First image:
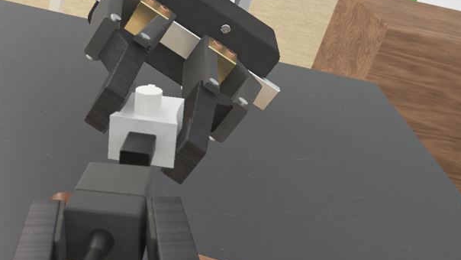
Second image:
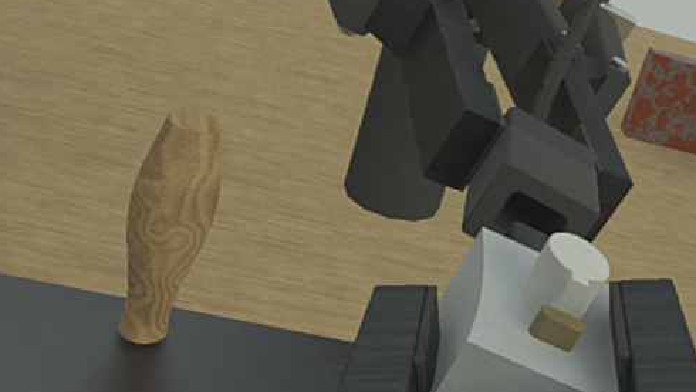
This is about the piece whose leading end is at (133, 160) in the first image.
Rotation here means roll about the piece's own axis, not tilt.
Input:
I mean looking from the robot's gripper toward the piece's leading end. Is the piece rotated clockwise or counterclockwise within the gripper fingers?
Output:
Clockwise

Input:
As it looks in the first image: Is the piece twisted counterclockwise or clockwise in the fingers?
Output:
Counterclockwise

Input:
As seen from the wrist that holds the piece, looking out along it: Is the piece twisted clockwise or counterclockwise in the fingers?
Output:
Clockwise

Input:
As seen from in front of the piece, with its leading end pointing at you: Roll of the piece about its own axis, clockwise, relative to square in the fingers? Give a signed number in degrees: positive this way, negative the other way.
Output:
-29
